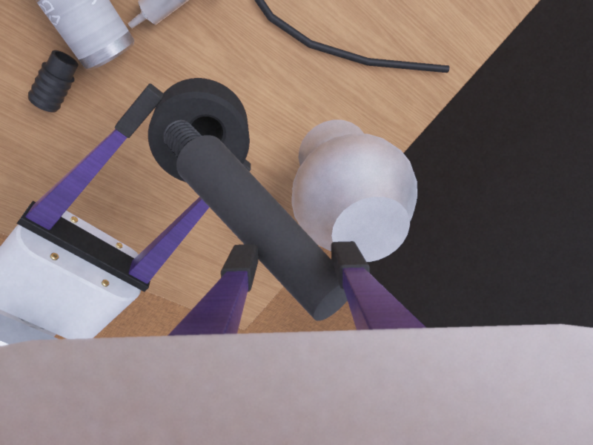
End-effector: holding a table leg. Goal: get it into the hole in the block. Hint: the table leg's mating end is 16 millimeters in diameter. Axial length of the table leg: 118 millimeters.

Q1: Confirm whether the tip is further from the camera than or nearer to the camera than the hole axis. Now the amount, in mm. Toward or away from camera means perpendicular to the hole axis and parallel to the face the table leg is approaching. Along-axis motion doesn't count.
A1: nearer, 1.6 mm
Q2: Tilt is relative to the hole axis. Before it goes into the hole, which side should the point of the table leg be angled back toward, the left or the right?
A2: It should be angled back toward the right.
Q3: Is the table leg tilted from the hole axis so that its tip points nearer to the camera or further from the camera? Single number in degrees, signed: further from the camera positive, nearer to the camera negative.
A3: -4
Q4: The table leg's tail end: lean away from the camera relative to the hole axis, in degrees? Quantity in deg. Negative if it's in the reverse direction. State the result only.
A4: 4
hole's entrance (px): (206, 133)
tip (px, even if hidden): (177, 133)
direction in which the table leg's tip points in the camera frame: [-0.60, -0.60, 0.52]
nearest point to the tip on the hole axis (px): (205, 142)
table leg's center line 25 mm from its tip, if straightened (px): (172, 155)
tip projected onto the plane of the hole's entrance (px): (179, 124)
